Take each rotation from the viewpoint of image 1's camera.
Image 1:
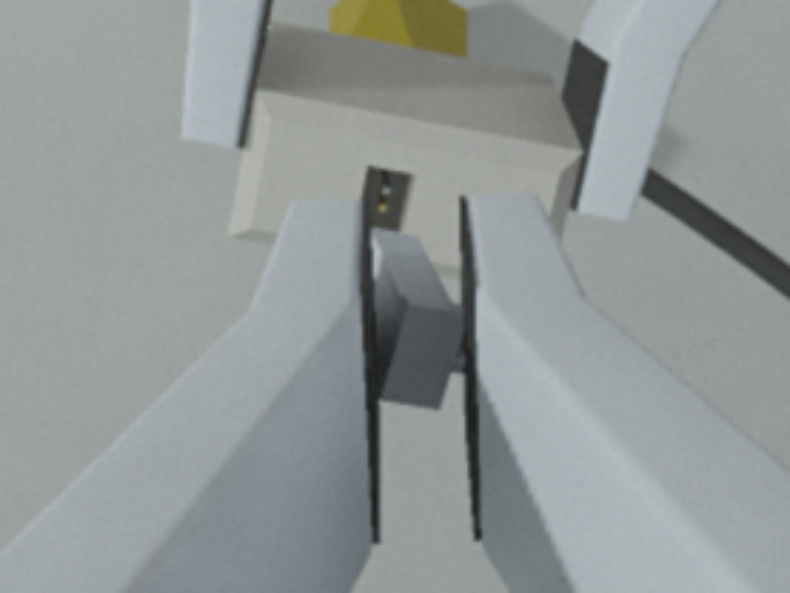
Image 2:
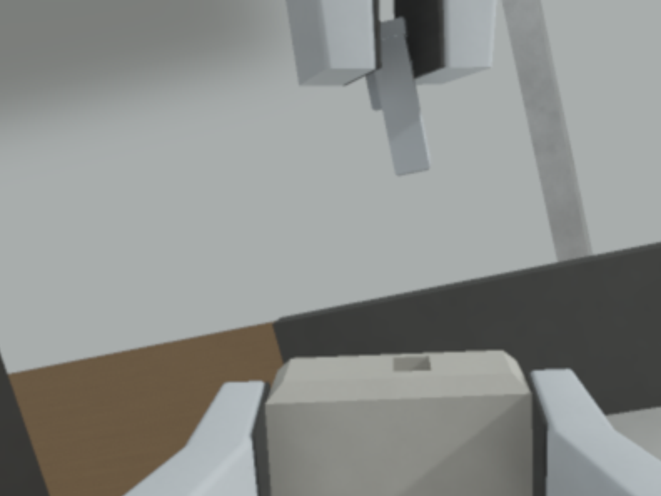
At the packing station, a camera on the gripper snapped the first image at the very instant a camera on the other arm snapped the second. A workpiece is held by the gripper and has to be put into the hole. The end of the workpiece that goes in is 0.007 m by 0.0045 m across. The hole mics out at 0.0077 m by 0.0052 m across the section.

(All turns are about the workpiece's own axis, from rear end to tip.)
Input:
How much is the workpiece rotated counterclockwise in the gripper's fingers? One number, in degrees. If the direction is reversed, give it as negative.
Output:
-18
